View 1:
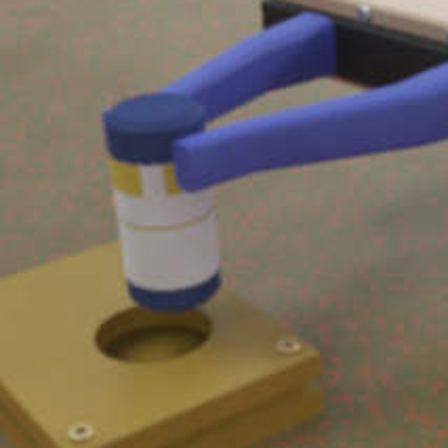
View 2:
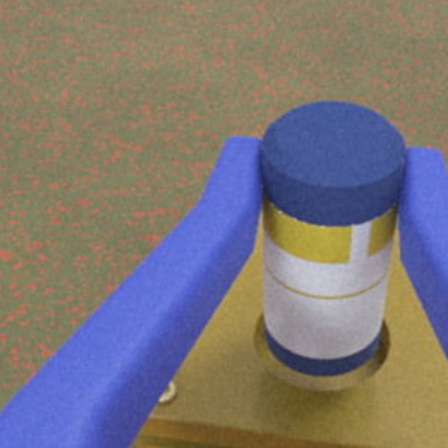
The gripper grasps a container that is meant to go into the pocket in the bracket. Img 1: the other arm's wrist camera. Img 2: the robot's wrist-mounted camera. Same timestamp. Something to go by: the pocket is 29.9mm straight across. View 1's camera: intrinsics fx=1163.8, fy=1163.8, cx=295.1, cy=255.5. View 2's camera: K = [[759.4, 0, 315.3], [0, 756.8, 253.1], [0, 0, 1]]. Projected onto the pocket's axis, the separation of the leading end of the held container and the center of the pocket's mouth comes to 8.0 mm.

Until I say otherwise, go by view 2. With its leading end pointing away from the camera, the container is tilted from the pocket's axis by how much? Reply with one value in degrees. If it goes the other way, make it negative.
0.0
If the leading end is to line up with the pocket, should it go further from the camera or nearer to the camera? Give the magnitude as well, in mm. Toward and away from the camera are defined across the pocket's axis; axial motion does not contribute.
further, 7.6 mm
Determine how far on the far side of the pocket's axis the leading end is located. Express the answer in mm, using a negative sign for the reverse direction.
-7.6
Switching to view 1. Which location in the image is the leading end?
(175, 293)
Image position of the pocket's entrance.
(153, 331)
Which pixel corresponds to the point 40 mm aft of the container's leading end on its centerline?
(157, 145)
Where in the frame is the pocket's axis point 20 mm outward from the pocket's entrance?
(144, 261)
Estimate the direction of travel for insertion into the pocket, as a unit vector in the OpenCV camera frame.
[0.06, 0.89, 0.46]
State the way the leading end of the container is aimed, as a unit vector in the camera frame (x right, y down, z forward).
[0.06, 0.89, 0.46]
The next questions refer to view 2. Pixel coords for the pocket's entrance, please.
(322, 335)
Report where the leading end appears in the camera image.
(321, 337)
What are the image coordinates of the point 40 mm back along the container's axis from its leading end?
(331, 181)
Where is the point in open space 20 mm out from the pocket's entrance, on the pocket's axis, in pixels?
(326, 269)
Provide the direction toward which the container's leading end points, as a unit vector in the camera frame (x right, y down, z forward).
[-0.04, 0.74, 0.68]
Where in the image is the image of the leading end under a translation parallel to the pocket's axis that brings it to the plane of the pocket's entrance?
(320, 362)
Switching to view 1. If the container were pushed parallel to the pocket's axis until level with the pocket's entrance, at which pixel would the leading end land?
(178, 320)
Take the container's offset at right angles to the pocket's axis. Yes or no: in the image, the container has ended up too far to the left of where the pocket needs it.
No
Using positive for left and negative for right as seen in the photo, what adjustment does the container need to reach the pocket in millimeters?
+6.6 mm
